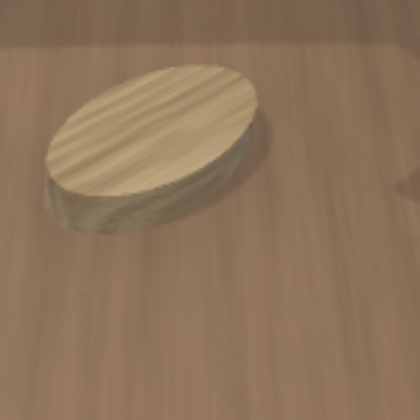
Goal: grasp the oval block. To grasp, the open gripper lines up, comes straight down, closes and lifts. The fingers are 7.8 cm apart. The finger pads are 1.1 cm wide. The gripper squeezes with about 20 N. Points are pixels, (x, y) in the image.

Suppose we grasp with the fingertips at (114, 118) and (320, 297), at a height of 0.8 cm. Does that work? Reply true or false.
false
